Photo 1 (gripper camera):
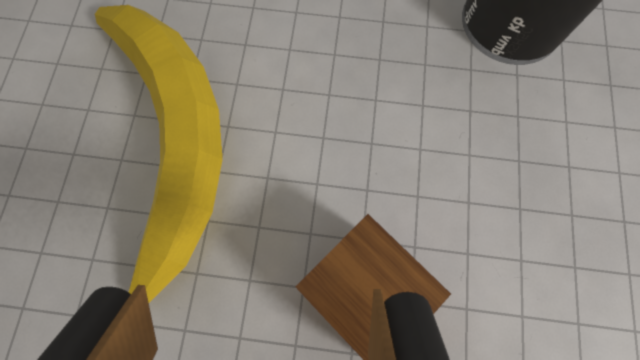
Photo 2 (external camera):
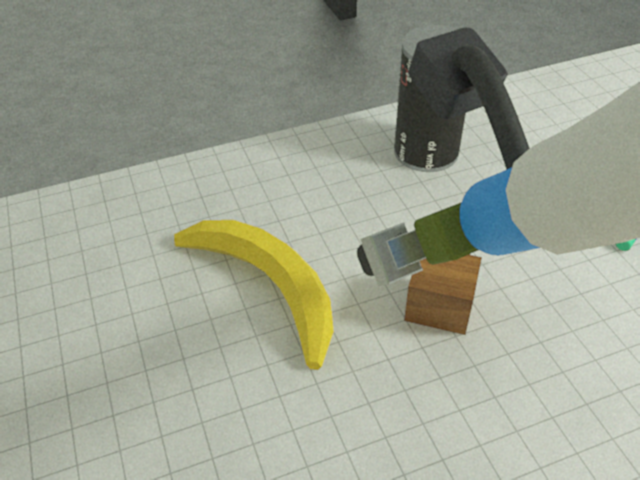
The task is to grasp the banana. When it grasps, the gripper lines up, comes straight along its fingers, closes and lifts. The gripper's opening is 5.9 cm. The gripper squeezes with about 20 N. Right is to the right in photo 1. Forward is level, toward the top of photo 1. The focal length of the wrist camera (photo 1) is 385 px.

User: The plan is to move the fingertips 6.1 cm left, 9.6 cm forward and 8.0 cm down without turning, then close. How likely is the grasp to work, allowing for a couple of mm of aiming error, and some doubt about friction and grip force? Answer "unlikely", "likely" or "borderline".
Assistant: borderline

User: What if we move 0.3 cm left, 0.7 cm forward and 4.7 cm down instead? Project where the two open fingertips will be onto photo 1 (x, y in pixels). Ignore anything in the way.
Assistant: (195, 292) and (345, 295)

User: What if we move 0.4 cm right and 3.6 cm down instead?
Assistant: (204, 311) and (368, 314)

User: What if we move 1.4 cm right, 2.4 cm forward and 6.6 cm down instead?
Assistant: (250, 253) and (380, 255)

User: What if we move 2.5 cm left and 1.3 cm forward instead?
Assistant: (68, 269) and (279, 272)

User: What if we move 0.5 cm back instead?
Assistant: (150, 337) and (370, 341)
